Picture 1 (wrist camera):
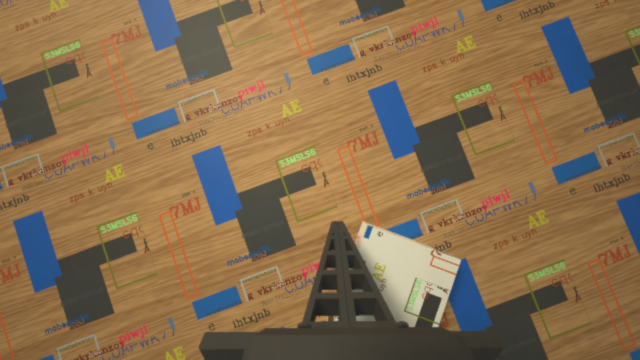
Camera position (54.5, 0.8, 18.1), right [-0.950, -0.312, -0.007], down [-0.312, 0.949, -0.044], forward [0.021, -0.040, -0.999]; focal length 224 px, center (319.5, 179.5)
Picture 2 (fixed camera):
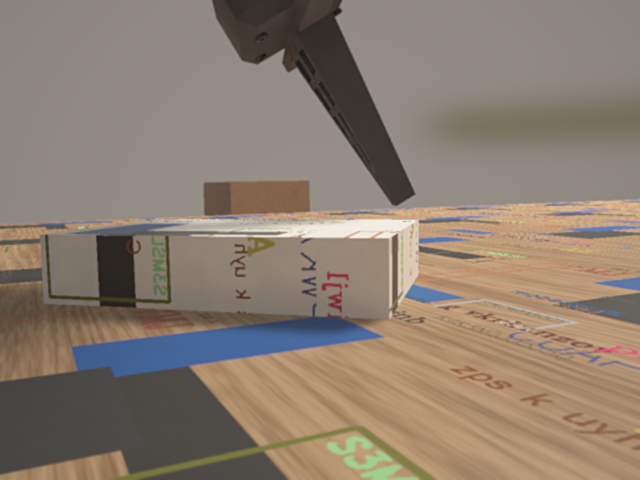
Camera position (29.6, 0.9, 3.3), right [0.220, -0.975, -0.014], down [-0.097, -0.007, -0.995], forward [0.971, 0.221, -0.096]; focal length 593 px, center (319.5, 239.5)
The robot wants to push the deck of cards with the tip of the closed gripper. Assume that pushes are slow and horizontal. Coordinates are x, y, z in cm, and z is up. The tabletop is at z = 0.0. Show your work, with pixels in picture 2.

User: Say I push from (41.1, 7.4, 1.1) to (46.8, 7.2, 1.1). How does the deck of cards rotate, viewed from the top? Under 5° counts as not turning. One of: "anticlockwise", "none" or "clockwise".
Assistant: Center of mass: (251, 257)
Path: (143, 287) to (244, 255)
The line of the push goes through the center of mass.
That leaves almost no lever to turn it.
Answer: none
